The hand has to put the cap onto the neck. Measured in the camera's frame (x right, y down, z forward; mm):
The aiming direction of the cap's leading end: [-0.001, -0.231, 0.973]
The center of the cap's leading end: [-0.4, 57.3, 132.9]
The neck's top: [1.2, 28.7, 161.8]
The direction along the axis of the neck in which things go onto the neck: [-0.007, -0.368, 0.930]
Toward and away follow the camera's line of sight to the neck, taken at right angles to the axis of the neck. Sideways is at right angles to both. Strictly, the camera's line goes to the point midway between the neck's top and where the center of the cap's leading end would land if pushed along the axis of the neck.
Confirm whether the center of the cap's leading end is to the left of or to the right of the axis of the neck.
left
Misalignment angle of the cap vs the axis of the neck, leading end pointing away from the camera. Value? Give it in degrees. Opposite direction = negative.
+8
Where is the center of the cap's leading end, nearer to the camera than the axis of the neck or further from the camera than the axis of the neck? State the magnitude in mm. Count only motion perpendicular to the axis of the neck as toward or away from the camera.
further, 15.9 mm
